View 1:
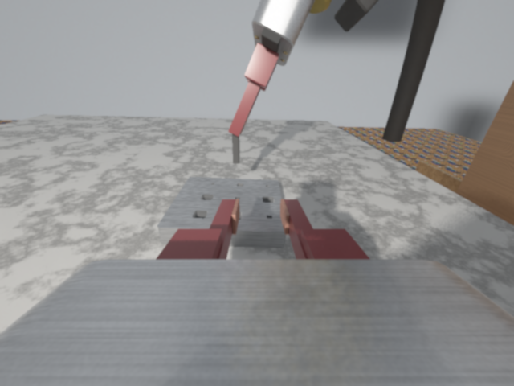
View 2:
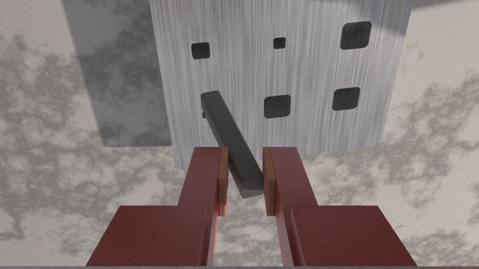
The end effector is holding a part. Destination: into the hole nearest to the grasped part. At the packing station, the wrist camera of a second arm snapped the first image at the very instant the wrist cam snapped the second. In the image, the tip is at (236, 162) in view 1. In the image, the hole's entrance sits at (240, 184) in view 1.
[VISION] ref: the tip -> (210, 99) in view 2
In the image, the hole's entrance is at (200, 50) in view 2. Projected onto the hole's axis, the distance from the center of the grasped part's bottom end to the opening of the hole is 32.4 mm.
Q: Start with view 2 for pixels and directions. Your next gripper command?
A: Tilt the part's back end 10 degrees to the left, pivoting on its tip. Shift the part 4.7 mm nearer to the camera. Then push it straight in.
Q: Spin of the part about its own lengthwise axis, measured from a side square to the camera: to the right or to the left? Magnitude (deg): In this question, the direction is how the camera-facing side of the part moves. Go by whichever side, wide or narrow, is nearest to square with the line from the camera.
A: Right, 19 degrees
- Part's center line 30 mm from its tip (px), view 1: (235, 140)
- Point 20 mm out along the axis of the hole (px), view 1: (240, 171)
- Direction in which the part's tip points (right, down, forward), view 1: [-0.03, 0.79, 0.61]
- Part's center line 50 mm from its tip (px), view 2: (251, 183)
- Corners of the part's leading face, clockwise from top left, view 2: (200, 93), (219, 89), (220, 105), (201, 109)
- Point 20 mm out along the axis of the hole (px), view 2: (204, 74)
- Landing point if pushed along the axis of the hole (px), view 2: (203, 59)
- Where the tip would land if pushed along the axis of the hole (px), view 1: (236, 184)
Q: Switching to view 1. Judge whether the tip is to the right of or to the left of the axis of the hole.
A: Left
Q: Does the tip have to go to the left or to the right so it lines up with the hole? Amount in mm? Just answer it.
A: Right, 4.7 mm
